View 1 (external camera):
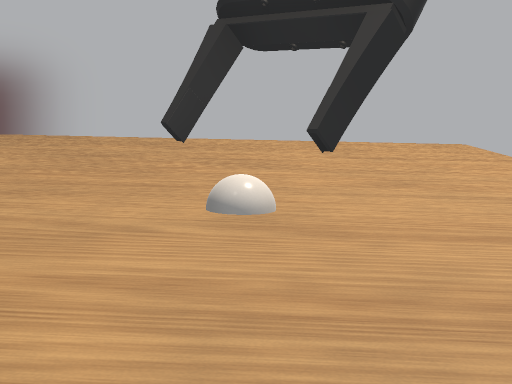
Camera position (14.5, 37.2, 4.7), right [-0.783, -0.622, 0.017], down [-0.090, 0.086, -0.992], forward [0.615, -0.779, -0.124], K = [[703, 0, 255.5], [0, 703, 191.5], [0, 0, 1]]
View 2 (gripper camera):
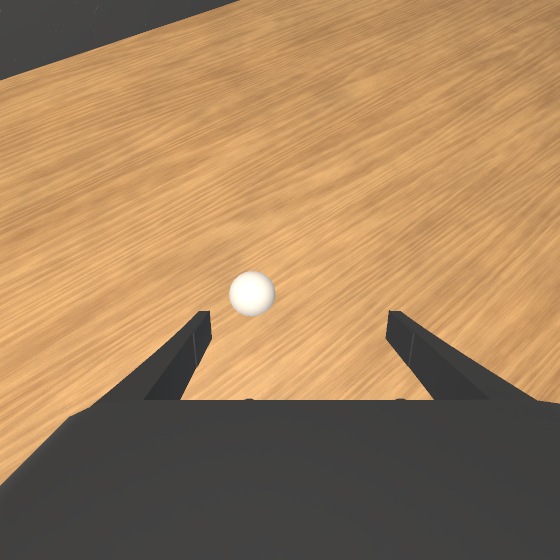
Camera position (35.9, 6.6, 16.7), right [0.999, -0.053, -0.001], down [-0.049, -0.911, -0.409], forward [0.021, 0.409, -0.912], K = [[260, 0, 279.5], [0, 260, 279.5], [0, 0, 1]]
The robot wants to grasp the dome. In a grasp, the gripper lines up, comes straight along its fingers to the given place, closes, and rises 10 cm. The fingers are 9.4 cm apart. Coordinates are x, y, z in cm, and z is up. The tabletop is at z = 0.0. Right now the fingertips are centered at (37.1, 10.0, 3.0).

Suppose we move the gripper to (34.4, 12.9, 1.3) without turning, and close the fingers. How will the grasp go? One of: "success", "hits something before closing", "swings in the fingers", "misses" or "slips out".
slips out

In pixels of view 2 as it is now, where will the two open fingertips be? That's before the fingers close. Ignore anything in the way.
(177, 289) and (324, 288)

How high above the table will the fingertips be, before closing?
1.3 cm
